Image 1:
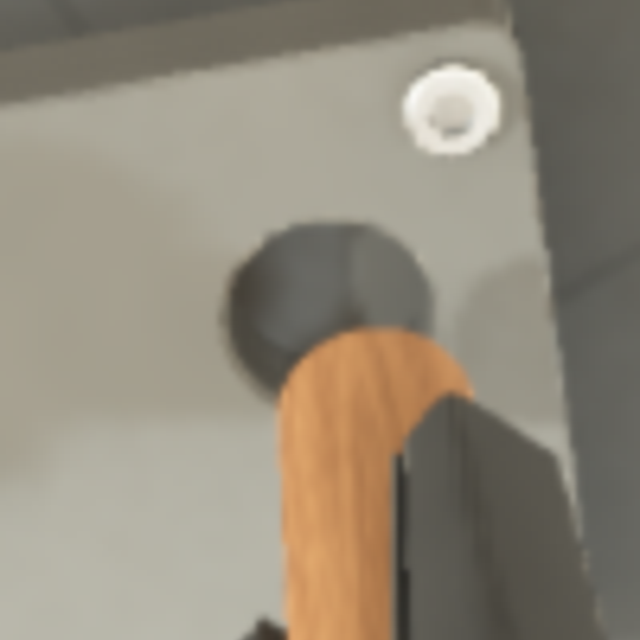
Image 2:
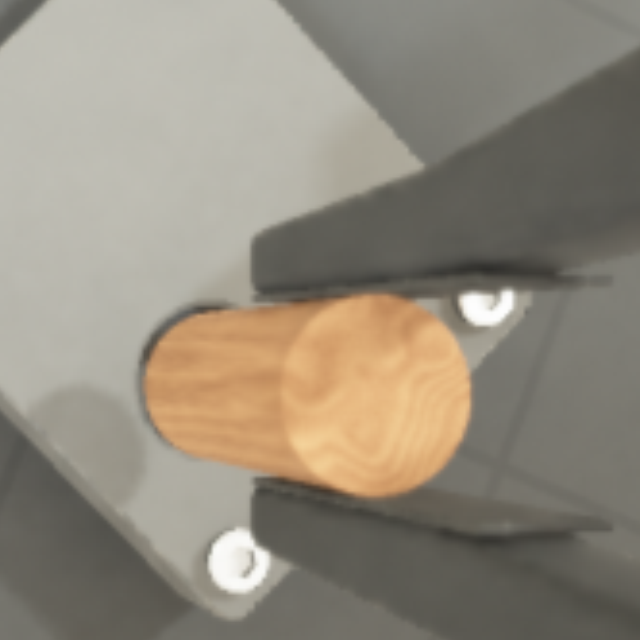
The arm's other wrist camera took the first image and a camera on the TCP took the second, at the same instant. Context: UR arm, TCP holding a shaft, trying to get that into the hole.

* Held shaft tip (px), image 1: (376, 416)
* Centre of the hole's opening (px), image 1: (331, 321)
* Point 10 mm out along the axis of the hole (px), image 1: (334, 382)
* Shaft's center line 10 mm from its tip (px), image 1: (385, 490)
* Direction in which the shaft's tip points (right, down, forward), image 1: [-0.06, -0.60, 0.80]
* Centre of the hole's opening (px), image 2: (211, 381)
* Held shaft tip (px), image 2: (216, 386)
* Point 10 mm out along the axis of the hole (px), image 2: (245, 383)
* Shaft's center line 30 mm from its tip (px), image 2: (335, 392)
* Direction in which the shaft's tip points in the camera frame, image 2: [-0.15, 0.01, 0.99]
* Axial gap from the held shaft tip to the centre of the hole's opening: 11.7 mm
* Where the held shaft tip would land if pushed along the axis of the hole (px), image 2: (178, 383)
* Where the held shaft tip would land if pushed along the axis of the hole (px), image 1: (371, 343)
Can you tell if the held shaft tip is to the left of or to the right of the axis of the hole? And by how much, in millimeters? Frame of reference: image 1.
Right, 3.0 mm
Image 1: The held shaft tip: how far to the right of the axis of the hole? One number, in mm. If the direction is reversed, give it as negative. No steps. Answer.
+3.0
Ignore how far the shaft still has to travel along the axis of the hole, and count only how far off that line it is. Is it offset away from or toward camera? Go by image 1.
Away
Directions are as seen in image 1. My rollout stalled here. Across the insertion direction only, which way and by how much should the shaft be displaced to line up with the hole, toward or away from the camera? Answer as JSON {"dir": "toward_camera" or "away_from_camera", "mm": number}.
{"dir": "toward_camera", "mm": 2.0}
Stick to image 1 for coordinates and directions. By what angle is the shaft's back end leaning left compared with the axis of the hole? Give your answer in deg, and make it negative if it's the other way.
-2
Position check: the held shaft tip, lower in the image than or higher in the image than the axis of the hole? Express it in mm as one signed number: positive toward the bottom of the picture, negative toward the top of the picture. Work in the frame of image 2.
+0.4
